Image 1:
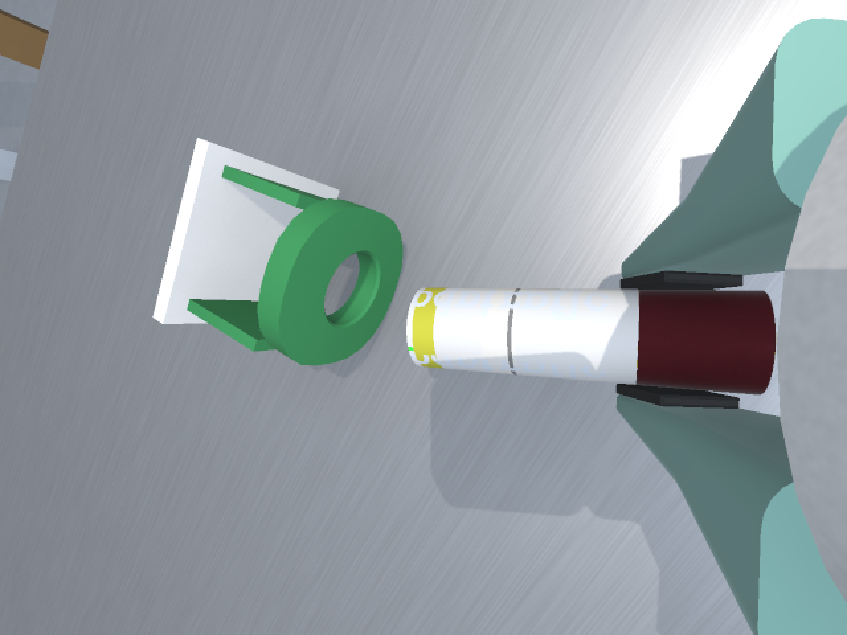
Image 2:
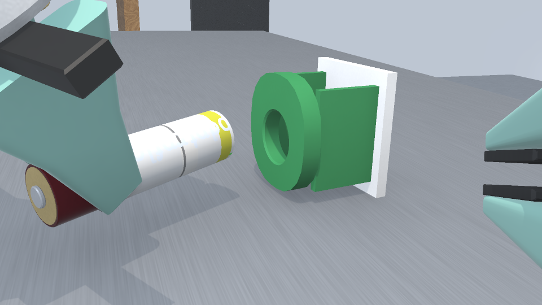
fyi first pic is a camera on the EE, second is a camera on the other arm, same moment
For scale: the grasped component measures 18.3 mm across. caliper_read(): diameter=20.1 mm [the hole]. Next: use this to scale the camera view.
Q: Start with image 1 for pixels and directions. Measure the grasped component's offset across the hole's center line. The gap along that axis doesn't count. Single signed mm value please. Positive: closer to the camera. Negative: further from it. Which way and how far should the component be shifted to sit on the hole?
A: -3.4
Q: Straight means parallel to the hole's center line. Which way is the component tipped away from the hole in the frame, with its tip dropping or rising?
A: dropping
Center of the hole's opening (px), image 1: (354, 290)
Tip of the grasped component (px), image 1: (422, 327)
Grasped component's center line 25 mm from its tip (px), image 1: (531, 332)
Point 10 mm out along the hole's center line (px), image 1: (384, 304)
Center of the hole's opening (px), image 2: (275, 137)
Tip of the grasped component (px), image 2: (217, 135)
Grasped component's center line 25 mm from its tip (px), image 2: (160, 154)
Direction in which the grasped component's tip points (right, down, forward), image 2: [0.66, -0.28, 0.70]
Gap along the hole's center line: 23.6 mm
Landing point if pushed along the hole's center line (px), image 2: (275, 128)
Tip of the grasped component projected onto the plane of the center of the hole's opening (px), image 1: (345, 290)
